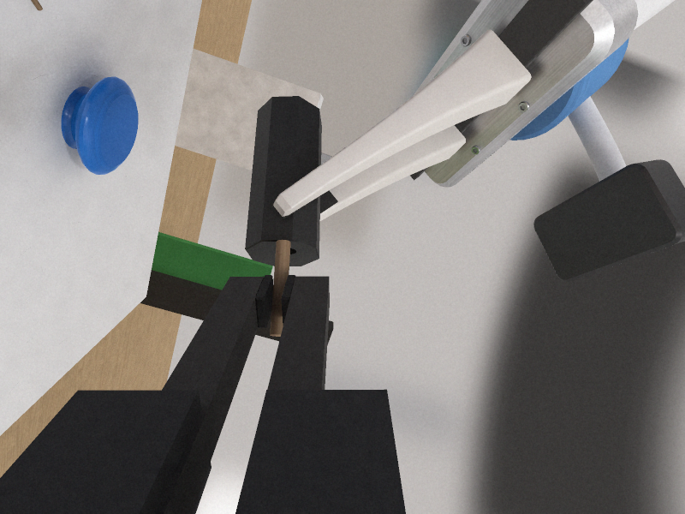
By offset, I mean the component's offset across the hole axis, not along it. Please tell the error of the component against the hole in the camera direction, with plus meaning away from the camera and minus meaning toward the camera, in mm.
-10.0 mm
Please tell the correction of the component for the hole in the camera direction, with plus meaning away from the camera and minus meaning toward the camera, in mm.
+10.0 mm
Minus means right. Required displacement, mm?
-1.6 mm
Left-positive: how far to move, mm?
-1.6 mm
